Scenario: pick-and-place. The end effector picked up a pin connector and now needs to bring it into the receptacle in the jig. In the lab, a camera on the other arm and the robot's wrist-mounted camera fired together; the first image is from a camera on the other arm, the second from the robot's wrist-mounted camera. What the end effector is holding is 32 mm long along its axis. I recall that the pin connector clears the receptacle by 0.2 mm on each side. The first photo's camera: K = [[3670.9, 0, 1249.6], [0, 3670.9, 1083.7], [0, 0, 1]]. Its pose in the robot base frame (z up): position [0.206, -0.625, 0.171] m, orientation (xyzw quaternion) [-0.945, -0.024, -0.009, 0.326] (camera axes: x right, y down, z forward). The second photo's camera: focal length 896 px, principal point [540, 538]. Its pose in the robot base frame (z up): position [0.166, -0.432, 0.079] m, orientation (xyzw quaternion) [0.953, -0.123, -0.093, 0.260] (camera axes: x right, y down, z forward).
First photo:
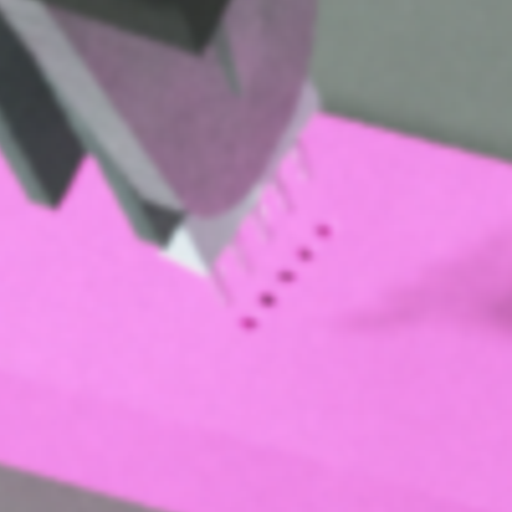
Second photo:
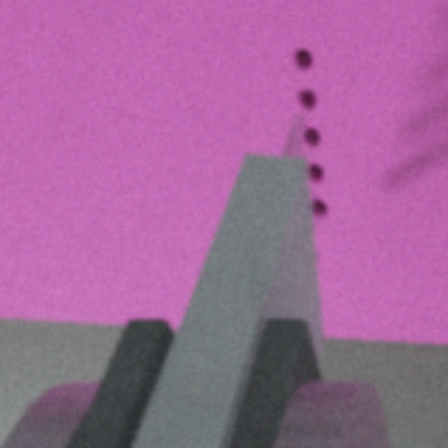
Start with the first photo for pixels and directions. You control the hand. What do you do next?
Swing the pin connector's rear end 7.0 degrees to the right and 20.6 degrees further from the camera, pivoting on its tip. Twist it 6.4 degrees anticlockwise, as seen from its rear end. Shift the pin connector 0.7 mm to the right and 3.0 mm further from the camera. Then push it straight in.

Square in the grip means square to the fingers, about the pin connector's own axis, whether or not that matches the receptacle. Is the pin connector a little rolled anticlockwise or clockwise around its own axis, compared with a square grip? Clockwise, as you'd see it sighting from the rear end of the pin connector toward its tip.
Clockwise
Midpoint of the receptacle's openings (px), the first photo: [288, 275]
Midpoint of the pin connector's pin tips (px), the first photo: [269, 237]
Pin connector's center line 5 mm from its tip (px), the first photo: [250, 198]
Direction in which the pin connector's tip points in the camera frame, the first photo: [-0.02, 0.28, 0.96]
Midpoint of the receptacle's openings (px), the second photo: [311, 136]
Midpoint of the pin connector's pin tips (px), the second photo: [307, 191]
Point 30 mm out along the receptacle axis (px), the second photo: [95, 226]
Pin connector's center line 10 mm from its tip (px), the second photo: [282, 279]
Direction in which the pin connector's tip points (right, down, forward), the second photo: [0.00, -0.79, 0.61]
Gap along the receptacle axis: 5.7 mm
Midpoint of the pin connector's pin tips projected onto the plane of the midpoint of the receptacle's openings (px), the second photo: [332, 177]
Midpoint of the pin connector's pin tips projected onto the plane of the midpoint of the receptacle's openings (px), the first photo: [284, 305]
